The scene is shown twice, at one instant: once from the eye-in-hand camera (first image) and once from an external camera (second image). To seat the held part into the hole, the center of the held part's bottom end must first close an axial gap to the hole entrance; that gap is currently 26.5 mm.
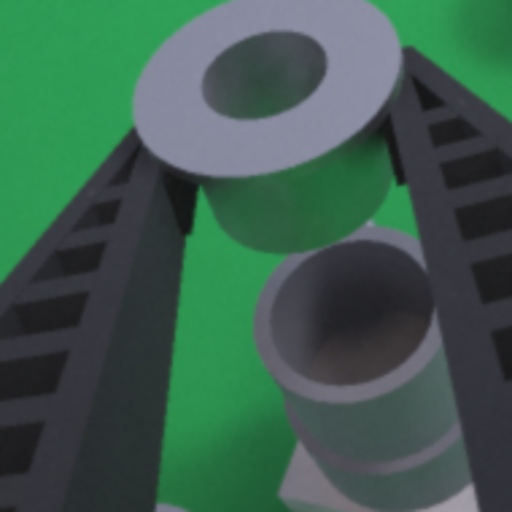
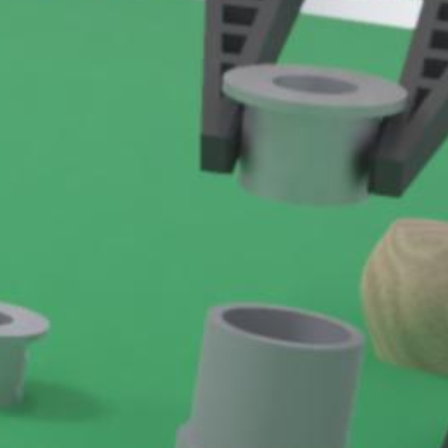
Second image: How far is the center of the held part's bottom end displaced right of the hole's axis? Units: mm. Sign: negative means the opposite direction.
-0.9

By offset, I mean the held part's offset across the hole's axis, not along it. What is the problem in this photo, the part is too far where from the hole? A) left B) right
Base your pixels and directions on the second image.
A

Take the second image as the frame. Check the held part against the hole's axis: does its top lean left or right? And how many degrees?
3° left

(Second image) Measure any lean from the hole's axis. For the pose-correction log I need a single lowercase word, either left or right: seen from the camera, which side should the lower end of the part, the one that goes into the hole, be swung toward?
left

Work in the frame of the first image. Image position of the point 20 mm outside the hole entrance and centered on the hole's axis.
[316, 236]

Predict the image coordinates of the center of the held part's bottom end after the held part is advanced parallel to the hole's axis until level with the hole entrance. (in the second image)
[280, 330]

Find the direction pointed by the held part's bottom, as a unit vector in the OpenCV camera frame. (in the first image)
[0.27, 0.78, 0.56]

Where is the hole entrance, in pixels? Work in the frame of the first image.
[351, 310]

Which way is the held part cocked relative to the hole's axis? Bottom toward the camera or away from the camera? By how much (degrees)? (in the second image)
5° away

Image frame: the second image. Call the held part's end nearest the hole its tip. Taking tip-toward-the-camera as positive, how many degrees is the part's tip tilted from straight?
-5 degrees

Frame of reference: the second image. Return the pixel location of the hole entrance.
[286, 325]

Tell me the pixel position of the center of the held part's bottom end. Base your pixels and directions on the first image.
[301, 180]

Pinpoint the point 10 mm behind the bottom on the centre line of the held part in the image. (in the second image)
[310, 133]

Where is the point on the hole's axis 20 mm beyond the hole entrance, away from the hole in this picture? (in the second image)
[304, 219]

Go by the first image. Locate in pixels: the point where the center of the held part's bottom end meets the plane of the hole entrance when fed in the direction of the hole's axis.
[348, 284]

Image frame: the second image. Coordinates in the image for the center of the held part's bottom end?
[304, 187]

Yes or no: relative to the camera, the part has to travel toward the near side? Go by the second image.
No

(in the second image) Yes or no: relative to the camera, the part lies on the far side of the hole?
No

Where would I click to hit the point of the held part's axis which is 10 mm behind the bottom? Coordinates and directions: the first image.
[282, 126]

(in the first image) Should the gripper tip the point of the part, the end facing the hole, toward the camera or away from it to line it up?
Away from it

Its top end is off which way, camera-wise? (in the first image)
Away from the camera.
